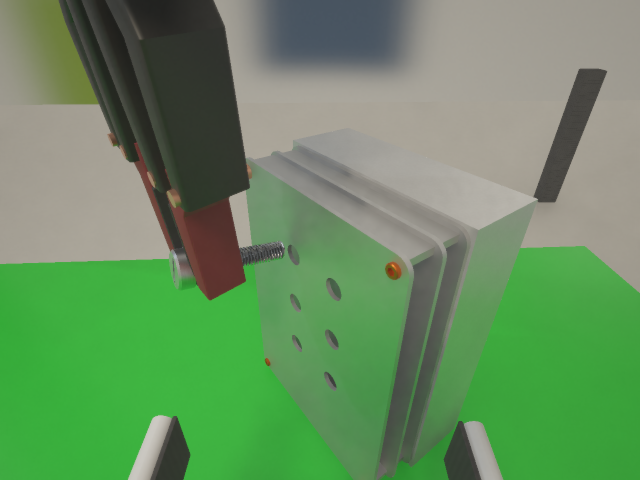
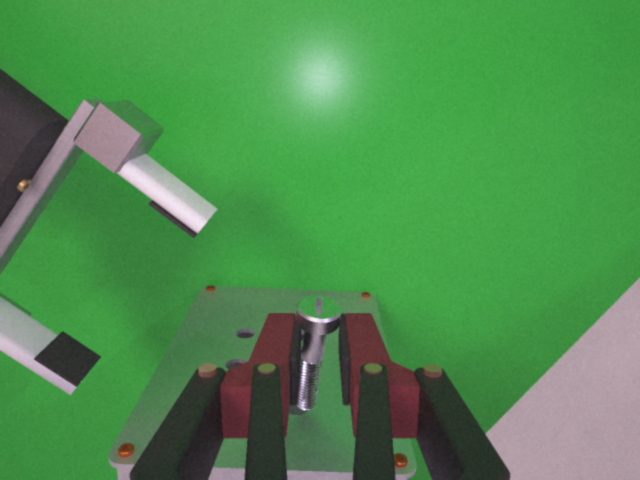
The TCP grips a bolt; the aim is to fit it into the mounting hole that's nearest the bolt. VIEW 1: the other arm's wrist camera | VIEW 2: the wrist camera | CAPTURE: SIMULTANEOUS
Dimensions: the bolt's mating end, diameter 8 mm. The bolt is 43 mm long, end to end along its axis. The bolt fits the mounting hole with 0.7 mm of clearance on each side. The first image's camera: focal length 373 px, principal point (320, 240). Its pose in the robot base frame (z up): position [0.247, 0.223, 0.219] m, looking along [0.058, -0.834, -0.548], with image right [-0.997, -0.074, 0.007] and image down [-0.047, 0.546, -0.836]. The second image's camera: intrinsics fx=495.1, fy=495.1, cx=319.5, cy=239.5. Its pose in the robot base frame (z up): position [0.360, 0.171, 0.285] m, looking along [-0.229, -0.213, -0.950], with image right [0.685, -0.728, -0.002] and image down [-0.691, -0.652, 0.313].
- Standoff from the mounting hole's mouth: 4.0 mm
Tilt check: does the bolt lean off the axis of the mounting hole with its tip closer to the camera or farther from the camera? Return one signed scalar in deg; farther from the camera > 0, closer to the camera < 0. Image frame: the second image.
8.5
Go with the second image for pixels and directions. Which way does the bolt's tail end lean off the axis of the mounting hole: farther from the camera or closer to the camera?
Closer
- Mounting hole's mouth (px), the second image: (296, 407)
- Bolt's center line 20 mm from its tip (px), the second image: (311, 361)
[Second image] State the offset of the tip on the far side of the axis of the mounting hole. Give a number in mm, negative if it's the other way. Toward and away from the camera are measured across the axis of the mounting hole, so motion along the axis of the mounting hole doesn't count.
-2.6
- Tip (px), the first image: (281, 249)
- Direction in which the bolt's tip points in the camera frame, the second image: [-0.12, 0.89, 0.45]
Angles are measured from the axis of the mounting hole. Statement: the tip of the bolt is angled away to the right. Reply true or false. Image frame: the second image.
false
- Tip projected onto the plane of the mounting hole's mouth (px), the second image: (304, 411)
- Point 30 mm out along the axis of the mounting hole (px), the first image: (227, 281)
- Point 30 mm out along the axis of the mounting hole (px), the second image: (299, 336)
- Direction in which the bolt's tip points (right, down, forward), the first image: [0.84, -0.16, 0.52]
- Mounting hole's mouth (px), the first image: (293, 255)
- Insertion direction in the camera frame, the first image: [0.80, -0.32, 0.50]
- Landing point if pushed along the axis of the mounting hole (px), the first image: (289, 246)
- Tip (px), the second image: (305, 402)
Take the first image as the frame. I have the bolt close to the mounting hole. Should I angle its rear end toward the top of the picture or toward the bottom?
Bottom
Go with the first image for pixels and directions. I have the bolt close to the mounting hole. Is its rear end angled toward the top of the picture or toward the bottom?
Top
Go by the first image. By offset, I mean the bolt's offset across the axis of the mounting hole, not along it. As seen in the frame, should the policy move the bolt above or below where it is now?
Below
